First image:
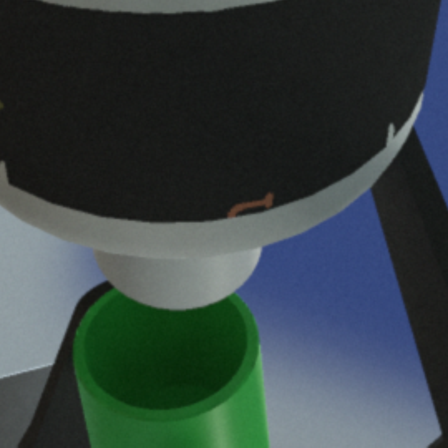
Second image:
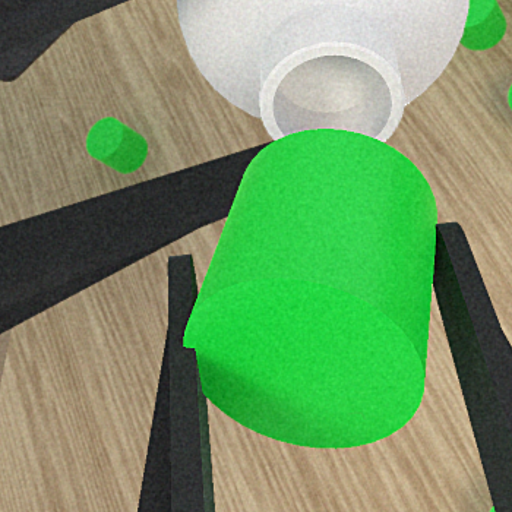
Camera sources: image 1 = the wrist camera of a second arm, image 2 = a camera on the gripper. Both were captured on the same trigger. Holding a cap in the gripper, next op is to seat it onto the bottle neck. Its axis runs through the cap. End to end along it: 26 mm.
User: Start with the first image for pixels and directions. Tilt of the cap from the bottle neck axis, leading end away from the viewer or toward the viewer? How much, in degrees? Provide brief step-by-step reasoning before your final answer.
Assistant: Leading end at [165, 339]
20 mm back along its center line: [180, 438]
If it were straight, that would be at [168, 416]
The difference has a component of 24.1 px toward the viewer
At about 6.68 px/mm, that's 24.1 / 6.68 = 3.6 mm
Its back end leans asin(3.6 / 20) = 10° that way, so its leading end points away from the viewer
Final answer: Away, 10 degrees
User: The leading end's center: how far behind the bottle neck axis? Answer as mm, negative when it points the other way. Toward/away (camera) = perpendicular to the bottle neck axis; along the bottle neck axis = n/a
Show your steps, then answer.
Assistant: The first image: leading end at [165, 339], bottle neck at [176, 236]
The second image: leading end at [336, 209], bottle neck at [332, 106]
Let g be the gap along the axis, d the offset away from the first image's camera, and s the offset to the right in the first image
s ≈ -1.9 mm
In the first image it looks 13.5 mm out along the axis: 0.6 g - 0.8 d - 0.01 s = 13.5
In the second image it looks -0.7 mm across the axis (right is positive): 0.95 d - 0.31 s = -0.7
Solving: g = 20.7 mm, d = -1.4 mm
Final answer: -1.4
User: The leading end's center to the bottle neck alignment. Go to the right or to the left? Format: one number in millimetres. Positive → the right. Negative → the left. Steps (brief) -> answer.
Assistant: Leading end at [165, 339], bottle neck at [176, 236]
Gap along the axis ≈ 20.6 mm
Pushed straight on, it lands at [161, 245]
Its miss has a component of 15.6 px to the left
Scale that way ≈ 8.04 px/mm
Offset = 15.6 / 8.04 = 1.9 mm
Final answer: 1.9
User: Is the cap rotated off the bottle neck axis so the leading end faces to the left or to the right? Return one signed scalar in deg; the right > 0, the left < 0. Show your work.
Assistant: Leading end at [165, 339]
20 mm back along its center line: [180, 438]
If it were straight, that would be at [168, 416]
The difference has a component of 11.2 px to the right
At about 6.83 px/mm, that's 11.2 / 6.83 = 1.6 mm
Its back end leans asin(1.6 / 20) = 5° that way, so its leading end points to the left
Final answer: -5
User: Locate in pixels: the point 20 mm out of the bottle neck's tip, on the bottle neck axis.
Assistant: [178, 327]
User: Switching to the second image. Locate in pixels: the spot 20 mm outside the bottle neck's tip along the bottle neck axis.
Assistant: [340, 192]
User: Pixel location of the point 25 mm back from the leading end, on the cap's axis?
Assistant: [302, 358]
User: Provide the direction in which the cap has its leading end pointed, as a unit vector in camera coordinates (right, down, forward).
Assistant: [0.22, -0.53, 0.82]
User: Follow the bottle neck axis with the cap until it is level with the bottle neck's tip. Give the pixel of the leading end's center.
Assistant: [328, 119]
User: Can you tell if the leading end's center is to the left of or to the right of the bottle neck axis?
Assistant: Left
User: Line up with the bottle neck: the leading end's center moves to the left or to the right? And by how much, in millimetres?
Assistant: Right, 0.7 mm
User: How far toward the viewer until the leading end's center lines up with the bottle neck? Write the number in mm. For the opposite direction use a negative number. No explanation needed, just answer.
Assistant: 2.3
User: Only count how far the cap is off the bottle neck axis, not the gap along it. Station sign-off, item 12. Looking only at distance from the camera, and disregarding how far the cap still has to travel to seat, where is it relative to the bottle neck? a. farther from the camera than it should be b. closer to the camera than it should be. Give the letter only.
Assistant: a
